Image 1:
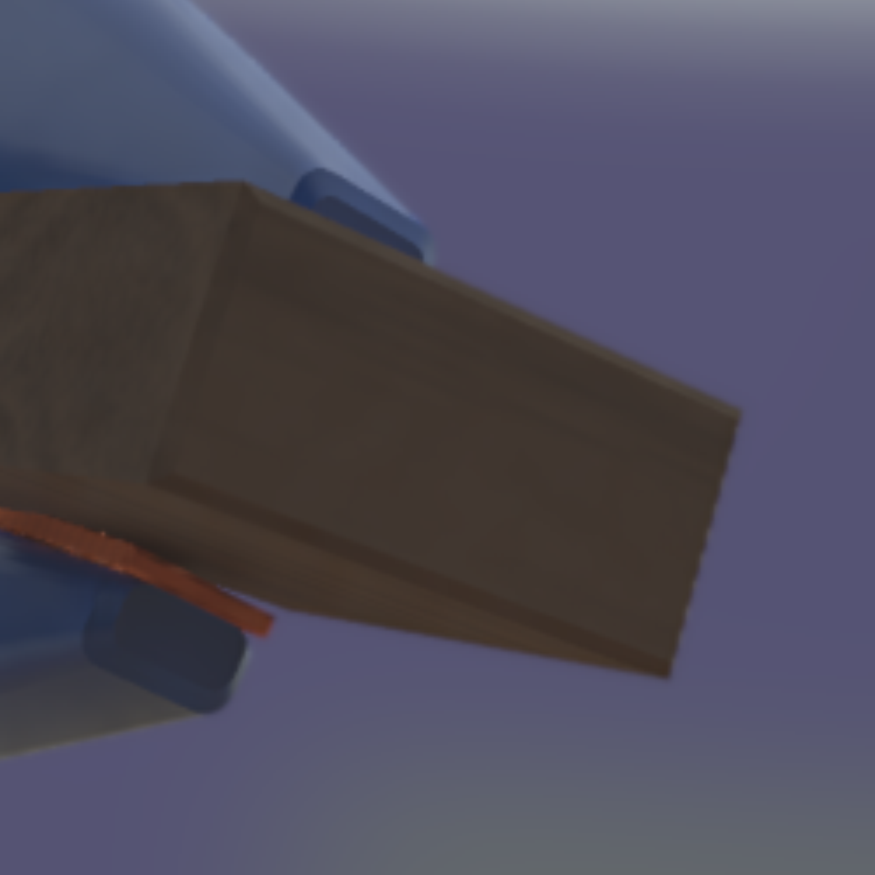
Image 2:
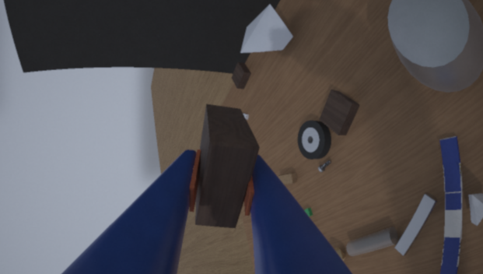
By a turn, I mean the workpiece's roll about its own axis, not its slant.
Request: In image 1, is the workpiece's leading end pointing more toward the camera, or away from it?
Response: Toward
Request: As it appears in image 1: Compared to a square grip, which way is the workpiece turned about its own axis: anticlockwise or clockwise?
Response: Anticlockwise
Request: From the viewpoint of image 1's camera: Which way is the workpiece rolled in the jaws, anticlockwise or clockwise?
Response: Anticlockwise
